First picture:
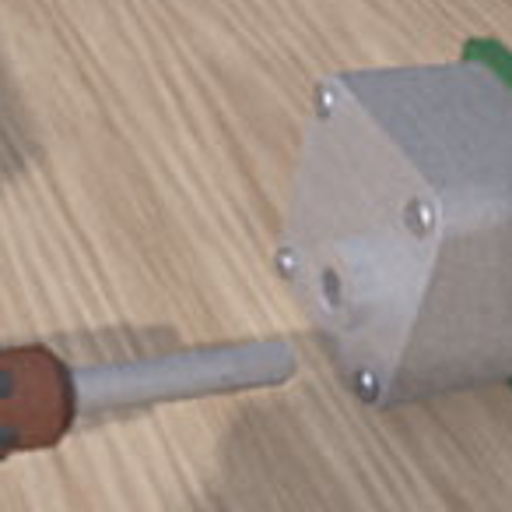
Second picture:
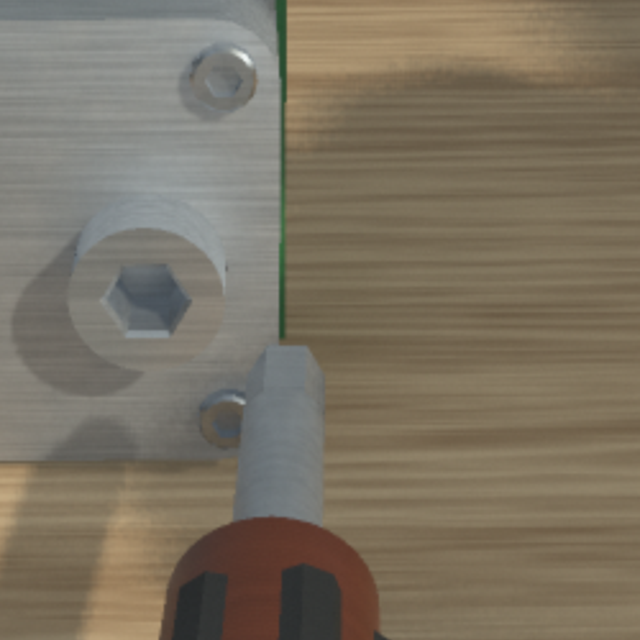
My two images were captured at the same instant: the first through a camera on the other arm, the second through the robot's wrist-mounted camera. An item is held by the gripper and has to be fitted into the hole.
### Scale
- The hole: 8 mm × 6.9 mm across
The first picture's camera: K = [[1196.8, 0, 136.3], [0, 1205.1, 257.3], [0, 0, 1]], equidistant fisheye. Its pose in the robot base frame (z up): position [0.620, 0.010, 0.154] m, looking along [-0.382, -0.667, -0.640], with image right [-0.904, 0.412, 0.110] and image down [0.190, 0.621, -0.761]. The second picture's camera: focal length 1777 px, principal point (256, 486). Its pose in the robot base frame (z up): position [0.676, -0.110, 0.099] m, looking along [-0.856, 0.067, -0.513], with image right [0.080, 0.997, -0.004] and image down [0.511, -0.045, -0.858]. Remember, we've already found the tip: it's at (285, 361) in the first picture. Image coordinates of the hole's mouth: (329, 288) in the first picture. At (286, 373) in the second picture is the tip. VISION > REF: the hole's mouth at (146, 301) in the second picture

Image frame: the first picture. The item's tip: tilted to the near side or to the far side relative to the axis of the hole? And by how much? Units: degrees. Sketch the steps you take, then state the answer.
If it were straight, the item would be seen about 64° from end-on
It's seen about 66° from end-on
Its rear end leans 66 - 64 = 2° to the far side, so its tip points to the near side
Final answer: Near side, 2 degrees
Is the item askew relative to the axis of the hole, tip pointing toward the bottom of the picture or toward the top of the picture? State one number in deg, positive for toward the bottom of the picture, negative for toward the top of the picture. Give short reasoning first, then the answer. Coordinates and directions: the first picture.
Tip at (285, 361)
30 mm back along its center line: (105, 387)
If it were straight, that would be at (107, 397)
The difference has a component of 9.5 px toward the top of the picture
At about 6.69 px/mm, that's 9.5 / 6.69 = 1.4 mm
Its rear end leans asin(1.4 / 30) = 3° that way, so its tip points toward the bottom of the picture
Final answer: 3
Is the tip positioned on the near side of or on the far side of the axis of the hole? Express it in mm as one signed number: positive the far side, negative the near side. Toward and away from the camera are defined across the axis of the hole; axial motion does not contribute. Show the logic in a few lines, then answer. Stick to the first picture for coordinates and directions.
The first picture: tip at (285, 361), hole at (329, 288)
The second picture: tip at (286, 373), hole at (146, 301)
Let g be the gap along the axis, d the offset away from the first picture's camera, and s the offset downward in the first picture
s ≈ 10.5 mm
In the first picture it looks 8.8 mm out along the axis: 0.88 g + 0.47 d - 0.01 s = 8.8
In the second picture it looks 13.6 mm across the axis (right is positive): -0.57 d + 0.82 s = 13.6
Solving: g = 14.8 mm, d = -8.8 mm
Final answer: -8.8
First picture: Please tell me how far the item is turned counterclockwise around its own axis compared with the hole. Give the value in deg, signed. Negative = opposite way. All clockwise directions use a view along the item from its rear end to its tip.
-1
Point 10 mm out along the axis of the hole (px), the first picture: (277, 297)
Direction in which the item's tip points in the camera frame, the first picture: [0.95, -0.10, 0.31]
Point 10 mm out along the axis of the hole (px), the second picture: (141, 345)
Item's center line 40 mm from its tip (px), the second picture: (271, 616)
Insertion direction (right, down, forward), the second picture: [-0.01, -0.51, 0.86]
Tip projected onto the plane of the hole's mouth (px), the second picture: (283, 305)
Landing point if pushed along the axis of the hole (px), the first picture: (365, 345)
